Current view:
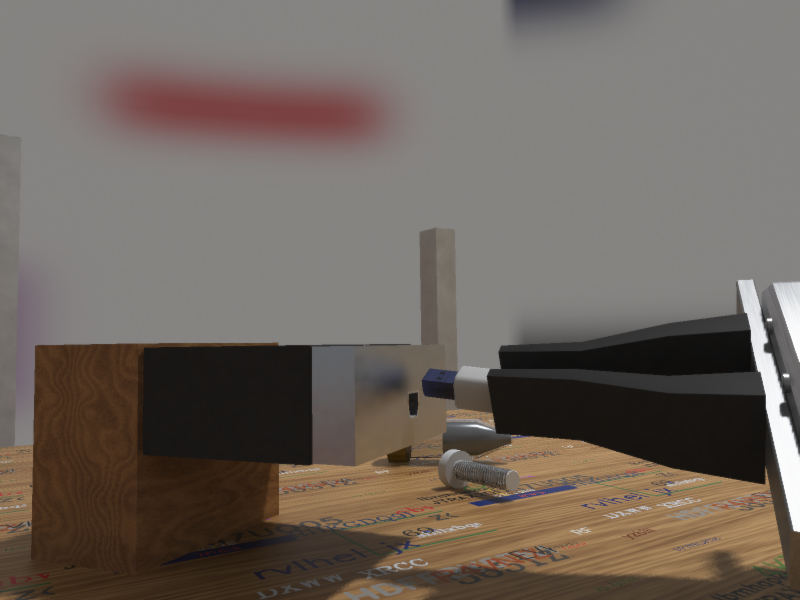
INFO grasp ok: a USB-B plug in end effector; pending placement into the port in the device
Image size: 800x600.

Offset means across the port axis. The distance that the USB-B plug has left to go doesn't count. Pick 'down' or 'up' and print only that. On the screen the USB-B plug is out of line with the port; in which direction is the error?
up

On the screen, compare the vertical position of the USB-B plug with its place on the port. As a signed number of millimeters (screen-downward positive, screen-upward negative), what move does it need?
+7.5 mm

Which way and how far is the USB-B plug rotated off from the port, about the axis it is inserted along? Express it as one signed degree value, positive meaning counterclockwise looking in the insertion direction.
+27°

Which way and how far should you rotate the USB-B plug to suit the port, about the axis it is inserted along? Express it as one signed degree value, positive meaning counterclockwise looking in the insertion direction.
-27°

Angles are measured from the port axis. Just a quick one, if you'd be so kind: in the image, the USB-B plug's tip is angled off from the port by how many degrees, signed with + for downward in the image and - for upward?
-6°

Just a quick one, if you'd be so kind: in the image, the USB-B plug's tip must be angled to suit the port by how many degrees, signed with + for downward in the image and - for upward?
+6°

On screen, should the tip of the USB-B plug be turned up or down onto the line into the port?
down
